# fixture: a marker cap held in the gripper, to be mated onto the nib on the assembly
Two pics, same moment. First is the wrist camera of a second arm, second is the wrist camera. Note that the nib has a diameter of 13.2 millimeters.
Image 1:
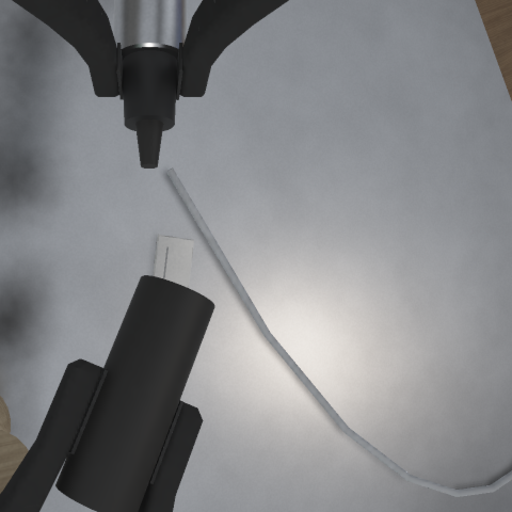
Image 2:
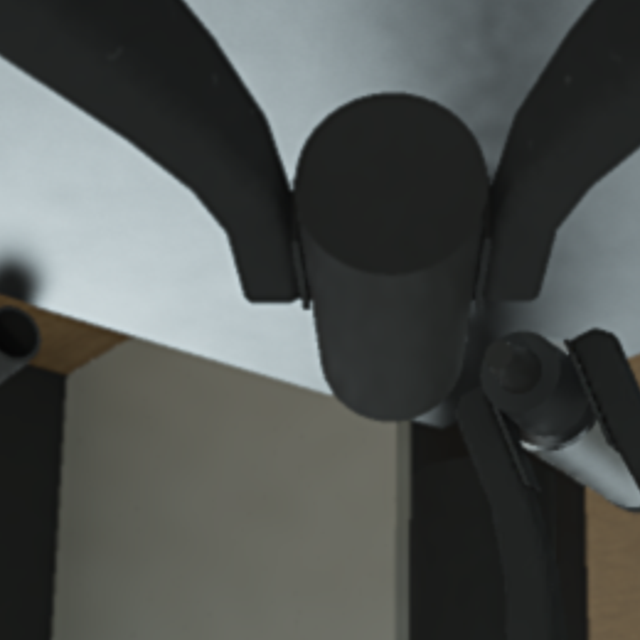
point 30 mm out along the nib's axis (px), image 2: (422, 295)
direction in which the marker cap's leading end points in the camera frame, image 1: [0.38, -0.90, 0.22]
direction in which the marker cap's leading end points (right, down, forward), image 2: [0.03, 0.15, 0.99]
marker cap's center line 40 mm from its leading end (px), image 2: (390, 210)
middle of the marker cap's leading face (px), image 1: (178, 291)
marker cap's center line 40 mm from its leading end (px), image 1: (106, 473)
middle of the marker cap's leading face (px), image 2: (391, 353)
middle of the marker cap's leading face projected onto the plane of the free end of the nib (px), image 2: (468, 403)
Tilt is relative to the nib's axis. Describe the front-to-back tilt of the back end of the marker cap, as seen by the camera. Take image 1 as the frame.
Leaning toward the camera
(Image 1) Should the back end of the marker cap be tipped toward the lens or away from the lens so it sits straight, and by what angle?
Away from the lens, 5°
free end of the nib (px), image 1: (149, 166)
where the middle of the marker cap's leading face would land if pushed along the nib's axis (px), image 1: (177, 161)
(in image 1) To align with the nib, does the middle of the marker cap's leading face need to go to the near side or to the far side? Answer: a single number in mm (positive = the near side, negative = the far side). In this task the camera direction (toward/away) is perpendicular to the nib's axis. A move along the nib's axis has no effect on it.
-4.1
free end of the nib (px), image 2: (498, 354)
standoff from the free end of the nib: 29.2 mm
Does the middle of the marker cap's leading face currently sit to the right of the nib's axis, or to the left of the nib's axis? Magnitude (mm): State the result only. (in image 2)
left, 4.3 mm
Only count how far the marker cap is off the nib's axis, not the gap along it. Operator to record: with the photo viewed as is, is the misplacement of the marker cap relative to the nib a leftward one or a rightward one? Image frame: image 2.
Leftward
